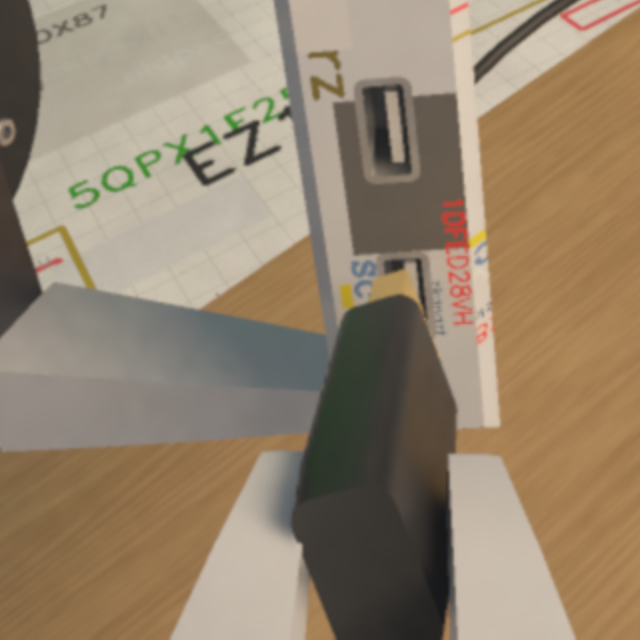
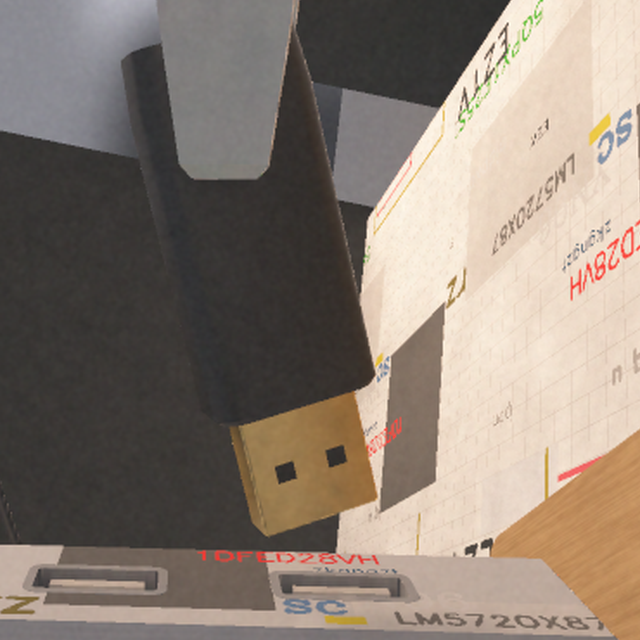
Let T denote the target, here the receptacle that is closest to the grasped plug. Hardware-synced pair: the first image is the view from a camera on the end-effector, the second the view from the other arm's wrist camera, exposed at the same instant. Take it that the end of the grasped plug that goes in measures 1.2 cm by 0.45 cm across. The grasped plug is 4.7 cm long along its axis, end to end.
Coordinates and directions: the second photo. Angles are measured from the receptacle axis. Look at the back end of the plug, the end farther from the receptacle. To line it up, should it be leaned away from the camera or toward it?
Away
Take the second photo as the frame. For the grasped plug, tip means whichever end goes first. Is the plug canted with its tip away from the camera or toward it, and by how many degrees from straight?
Tip away from the camera, 5°
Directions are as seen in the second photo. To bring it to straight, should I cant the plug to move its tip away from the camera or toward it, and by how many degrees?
Tip toward the camera, 5°
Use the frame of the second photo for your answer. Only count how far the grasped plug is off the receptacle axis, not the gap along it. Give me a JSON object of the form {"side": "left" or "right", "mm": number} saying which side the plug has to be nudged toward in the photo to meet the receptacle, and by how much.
{"side": "right", "mm": 2.9}
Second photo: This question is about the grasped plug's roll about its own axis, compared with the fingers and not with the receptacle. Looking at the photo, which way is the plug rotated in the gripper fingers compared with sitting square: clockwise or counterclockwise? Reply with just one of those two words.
counterclockwise
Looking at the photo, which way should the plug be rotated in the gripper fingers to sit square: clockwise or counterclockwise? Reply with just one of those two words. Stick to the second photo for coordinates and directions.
clockwise
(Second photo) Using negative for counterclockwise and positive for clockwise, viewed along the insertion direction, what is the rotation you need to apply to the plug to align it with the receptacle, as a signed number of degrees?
+15°
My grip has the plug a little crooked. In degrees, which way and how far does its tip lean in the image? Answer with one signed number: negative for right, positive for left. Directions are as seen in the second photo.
-14°
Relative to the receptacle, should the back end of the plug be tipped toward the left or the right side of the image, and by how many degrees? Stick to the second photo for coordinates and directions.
Toward the right side, 14 degrees
